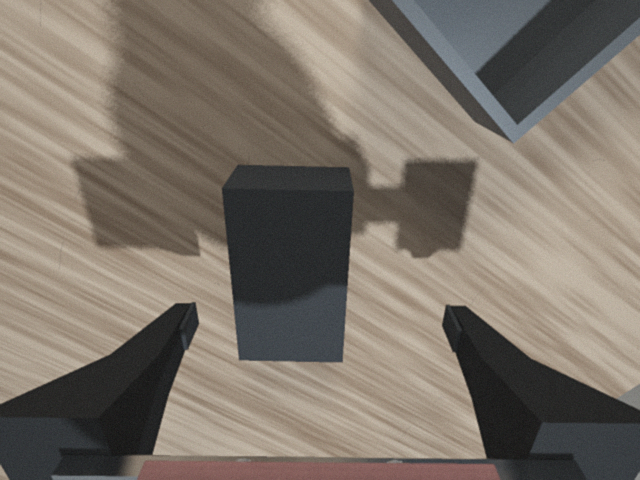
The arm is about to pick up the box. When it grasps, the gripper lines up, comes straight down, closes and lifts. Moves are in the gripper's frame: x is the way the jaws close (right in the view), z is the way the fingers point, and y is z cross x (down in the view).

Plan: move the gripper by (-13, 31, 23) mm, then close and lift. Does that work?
Yes.

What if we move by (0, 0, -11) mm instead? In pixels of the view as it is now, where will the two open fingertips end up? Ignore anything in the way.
(189, 331) and (451, 333)
